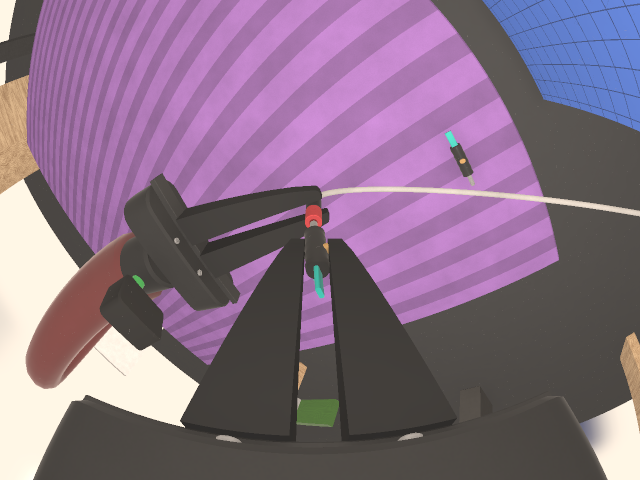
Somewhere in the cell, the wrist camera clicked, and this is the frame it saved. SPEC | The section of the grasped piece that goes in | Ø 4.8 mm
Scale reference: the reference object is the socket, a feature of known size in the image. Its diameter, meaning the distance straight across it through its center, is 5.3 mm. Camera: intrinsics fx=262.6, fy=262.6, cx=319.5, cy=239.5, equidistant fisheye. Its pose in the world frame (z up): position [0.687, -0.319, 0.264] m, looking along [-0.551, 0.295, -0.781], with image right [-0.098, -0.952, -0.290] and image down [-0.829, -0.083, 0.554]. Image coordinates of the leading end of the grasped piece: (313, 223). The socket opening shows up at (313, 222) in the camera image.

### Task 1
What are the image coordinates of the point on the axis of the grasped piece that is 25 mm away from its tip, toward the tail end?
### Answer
(315, 246)

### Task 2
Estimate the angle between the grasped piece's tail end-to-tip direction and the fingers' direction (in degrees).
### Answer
8.6 degrees

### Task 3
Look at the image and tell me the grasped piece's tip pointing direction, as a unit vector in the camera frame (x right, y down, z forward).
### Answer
[-0.07, -0.55, 0.83]

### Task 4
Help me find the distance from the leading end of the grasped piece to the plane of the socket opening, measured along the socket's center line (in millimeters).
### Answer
0.2 mm

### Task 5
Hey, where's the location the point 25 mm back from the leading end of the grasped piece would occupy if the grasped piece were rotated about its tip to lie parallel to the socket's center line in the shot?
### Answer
(313, 246)

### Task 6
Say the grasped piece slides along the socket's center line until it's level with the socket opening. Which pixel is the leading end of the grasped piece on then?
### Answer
(313, 222)

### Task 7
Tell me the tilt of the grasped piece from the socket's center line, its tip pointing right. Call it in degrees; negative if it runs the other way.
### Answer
-3.0

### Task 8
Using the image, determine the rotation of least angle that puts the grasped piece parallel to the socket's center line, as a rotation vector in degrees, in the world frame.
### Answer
[-3, 0, 0]

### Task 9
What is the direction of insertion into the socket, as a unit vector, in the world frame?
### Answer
[0.00, 0.30, -0.95]

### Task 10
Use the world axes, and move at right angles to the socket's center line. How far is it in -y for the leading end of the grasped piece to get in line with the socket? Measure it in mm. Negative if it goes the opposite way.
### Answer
0.0

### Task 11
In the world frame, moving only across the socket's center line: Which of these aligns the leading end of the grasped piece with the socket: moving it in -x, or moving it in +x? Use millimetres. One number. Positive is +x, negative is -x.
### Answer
0.1
